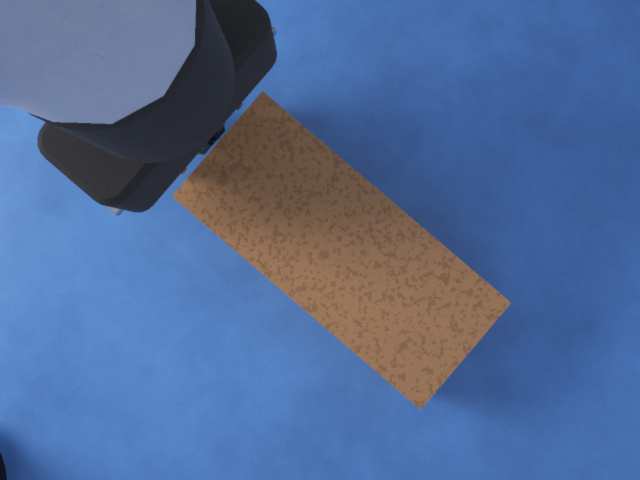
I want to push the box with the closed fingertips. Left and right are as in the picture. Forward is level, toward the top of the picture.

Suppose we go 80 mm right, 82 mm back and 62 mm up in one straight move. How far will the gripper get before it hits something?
About 6 mm
